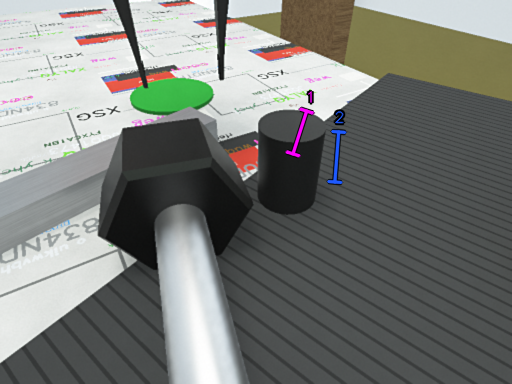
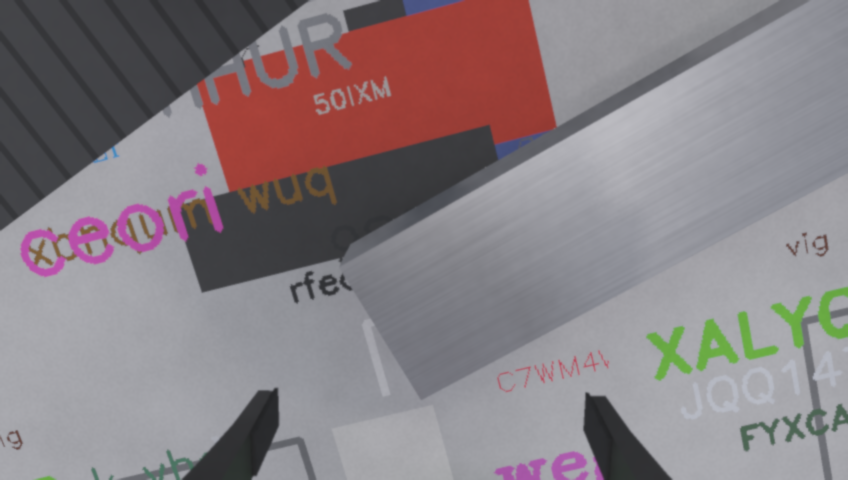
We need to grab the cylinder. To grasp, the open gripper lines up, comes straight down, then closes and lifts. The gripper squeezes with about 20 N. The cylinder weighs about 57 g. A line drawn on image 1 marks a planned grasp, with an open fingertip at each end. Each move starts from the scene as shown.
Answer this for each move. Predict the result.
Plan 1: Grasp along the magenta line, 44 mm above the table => A finger hits the cylinder on the way in.
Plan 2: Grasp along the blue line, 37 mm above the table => The fingers miss it, and close on air.
